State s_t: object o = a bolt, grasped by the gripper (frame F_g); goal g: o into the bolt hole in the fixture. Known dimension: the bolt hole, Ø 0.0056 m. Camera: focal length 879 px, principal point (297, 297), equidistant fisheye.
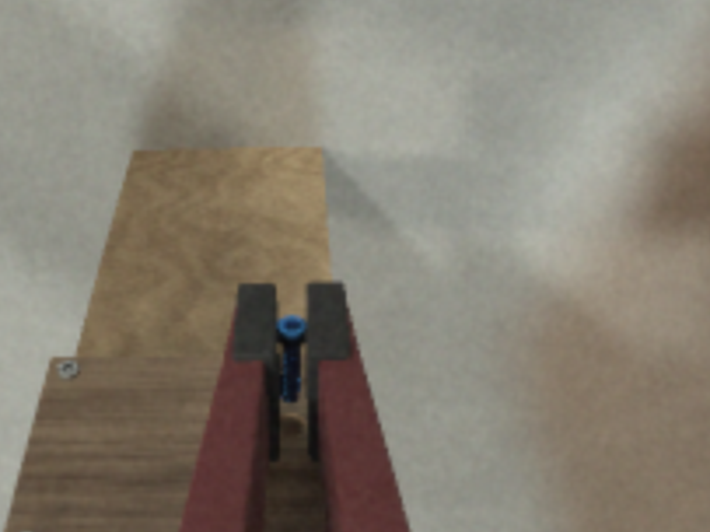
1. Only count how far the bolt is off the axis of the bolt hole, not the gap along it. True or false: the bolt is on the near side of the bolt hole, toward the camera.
False
